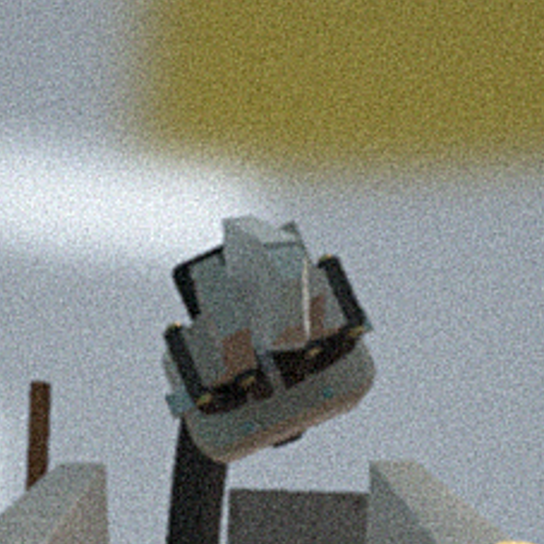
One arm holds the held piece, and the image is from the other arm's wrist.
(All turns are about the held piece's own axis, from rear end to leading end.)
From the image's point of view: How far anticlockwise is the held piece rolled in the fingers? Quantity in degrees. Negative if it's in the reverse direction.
-18

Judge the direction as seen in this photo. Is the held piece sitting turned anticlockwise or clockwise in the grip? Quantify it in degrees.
clockwise, 18 deg

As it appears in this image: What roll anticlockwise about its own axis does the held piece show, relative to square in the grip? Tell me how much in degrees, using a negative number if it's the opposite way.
-18
